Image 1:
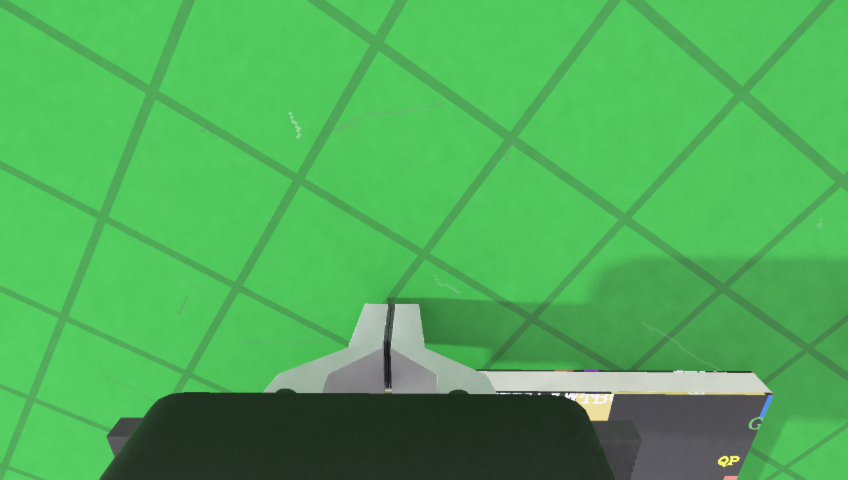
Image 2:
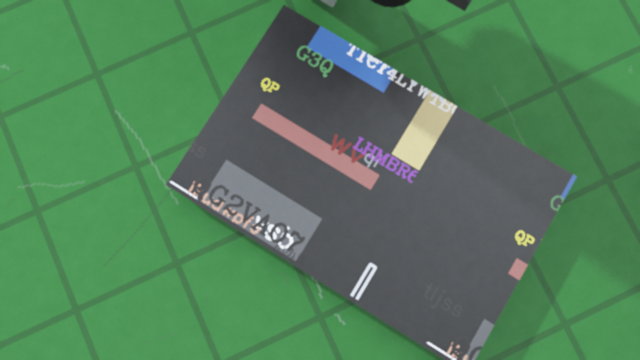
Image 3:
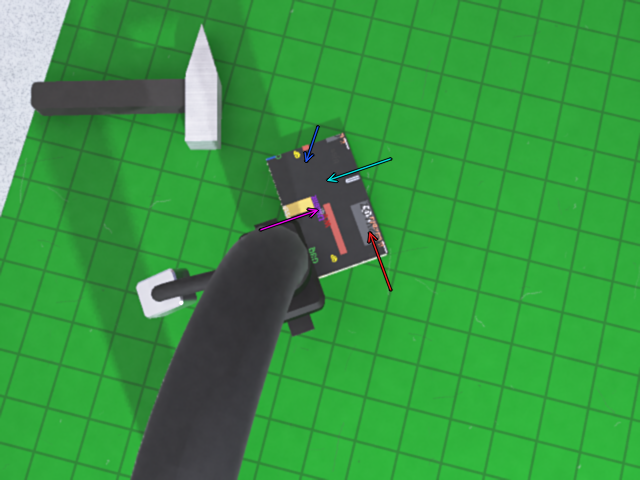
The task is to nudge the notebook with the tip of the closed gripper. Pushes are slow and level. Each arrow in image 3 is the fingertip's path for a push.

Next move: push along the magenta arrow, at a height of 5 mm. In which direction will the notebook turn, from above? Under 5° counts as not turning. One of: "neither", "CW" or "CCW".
neither
